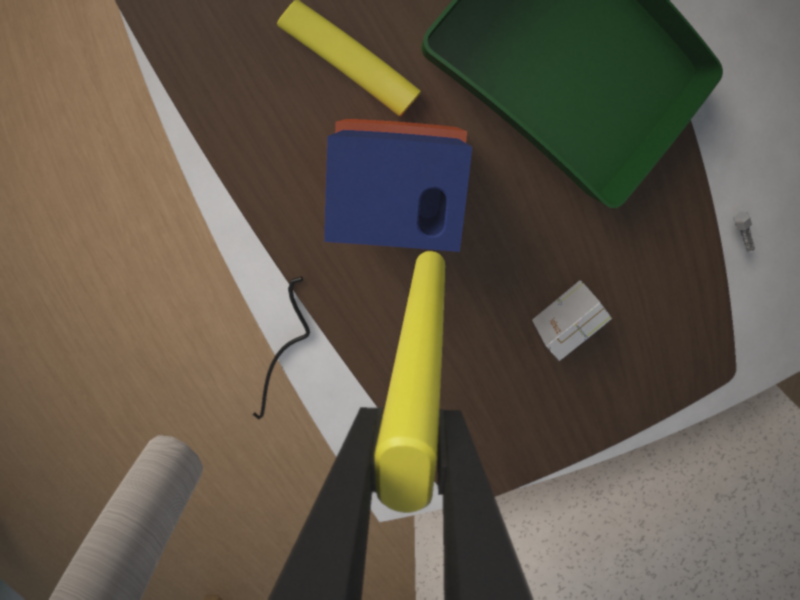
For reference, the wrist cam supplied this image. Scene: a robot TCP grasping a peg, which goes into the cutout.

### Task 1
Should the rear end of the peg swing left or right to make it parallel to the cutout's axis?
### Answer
Right

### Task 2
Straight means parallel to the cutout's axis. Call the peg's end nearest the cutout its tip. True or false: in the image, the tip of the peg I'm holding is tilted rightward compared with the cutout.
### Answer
True

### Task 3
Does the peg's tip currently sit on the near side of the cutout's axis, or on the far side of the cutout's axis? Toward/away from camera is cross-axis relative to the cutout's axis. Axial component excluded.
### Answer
Far side

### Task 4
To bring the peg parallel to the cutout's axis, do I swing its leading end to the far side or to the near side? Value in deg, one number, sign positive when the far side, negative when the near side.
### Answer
-1
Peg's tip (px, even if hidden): (430, 277)
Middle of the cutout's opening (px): (432, 212)
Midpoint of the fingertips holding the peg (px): (410, 422)
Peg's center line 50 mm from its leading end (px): (422, 337)
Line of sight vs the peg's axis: 22 degrees
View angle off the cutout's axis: 14 degrees
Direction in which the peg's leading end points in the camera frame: [0.11, -0.42, 0.90]

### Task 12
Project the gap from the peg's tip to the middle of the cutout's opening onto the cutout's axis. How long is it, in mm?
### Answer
Unclear from nearly end-on: about 31 to 54 mm. A look from the side would settle it.
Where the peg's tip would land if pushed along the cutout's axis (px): (426, 248)
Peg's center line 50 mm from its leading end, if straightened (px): (438, 337)
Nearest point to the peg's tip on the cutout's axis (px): (438, 235)
